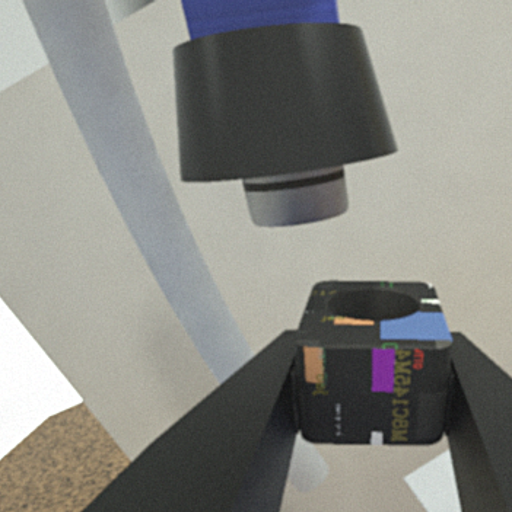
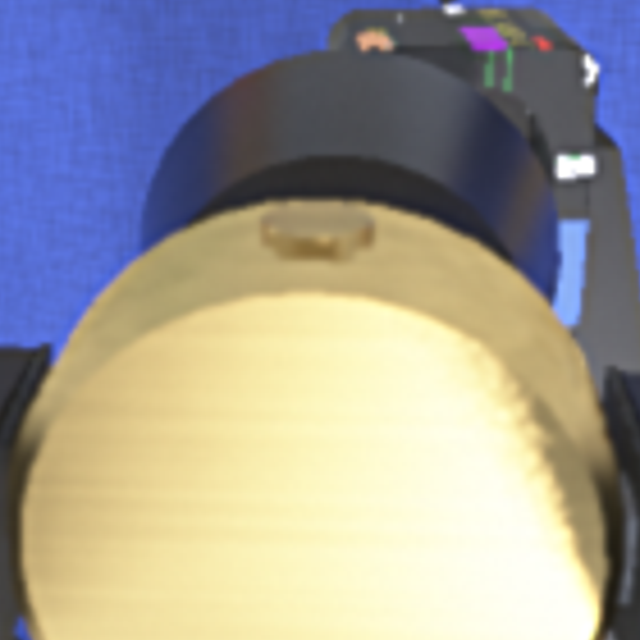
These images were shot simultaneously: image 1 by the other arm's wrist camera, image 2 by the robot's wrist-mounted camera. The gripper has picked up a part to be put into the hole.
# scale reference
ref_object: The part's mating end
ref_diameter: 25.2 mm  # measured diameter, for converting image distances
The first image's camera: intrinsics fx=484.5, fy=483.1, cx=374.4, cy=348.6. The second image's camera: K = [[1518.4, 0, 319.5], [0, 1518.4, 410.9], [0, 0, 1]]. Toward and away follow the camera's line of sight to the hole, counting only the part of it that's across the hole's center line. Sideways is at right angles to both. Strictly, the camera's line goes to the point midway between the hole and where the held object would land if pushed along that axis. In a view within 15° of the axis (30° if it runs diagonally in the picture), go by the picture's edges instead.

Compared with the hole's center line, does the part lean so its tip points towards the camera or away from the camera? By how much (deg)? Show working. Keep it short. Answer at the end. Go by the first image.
If it were straight, the part would be seen about 79° from end-on
It's seen about 80° from end-on
Its rear end leans 80 - 79 = 1° away from the camera, so its tip points towards the camera
=> 1° towards
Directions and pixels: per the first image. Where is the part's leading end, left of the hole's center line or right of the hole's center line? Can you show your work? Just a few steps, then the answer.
Tip at (301, 215), hole at (373, 302)
Gap along the axis ≈ 23.1 mm
Pushed straight in, it lands at (305, 300)
Its miss has a component of 68.0 px left
Scale that way ≈ 3.62 px/mm
Offset = 68.0 / 3.62 = 18.8 mm
=> Left
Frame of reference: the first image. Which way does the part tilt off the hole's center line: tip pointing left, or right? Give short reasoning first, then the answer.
Tip at (301, 215)
30 mm back along its center line: (277, 83)
If it were straight, that would be at (294, 82)
The difference has a component of 17.2 px left
At about 4.41 px/mm, that's 17.2 / 4.41 = 3.9 mm
Its rear end leans asin(3.9 / 30) = 7° that way, so its tip points right
=> Right
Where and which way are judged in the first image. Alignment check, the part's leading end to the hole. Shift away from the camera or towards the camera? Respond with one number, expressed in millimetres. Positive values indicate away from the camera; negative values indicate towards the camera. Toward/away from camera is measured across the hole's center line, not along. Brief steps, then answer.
The first image: tip at (301, 215), hole at (373, 302)
The second image: tip at (352, 228), hole at (466, 176)
Let g be the gap along the axis, d the offset away from the first image's camera, and s the offset to the right in the first image
s ≈ -18.8 mm
In the first image it looks 21.7 mm out along the axis: 0.94 g + 0.35 d + 0.03 s = 21.7
In the second image it looks -1.4 mm out along the axis: 0.33 g - 0.85 d + 0.41 s = -1.4
Solving: g = 23.1 mm, d = 1.6 mm
=> -1.6
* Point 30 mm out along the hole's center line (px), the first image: (375, 189)
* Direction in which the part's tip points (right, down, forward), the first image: [0.12, 0.89, 0.44]
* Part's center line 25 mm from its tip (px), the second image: (344, 296)
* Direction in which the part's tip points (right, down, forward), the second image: [0.06, -0.43, 0.90]
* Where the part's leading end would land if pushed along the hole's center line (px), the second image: (338, 176)
